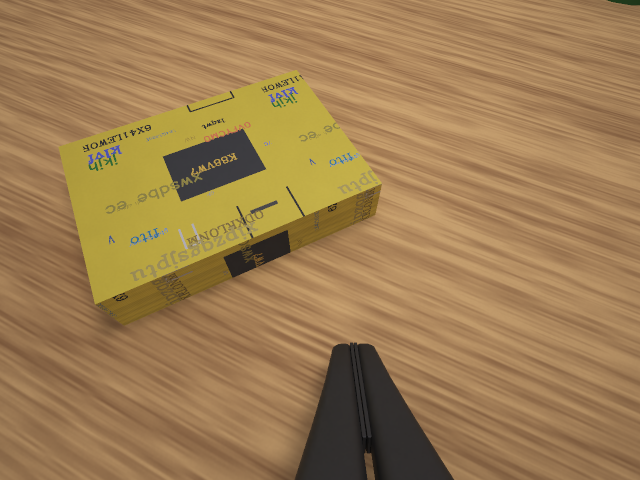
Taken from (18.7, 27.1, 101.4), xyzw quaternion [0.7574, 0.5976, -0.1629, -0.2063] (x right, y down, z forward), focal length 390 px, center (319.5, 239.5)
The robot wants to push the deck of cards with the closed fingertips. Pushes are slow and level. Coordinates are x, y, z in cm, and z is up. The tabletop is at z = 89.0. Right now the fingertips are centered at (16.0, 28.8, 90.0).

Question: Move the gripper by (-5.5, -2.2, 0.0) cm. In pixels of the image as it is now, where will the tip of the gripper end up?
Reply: (249, 211)

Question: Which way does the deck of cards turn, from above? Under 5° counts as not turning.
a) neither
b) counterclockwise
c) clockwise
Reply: a
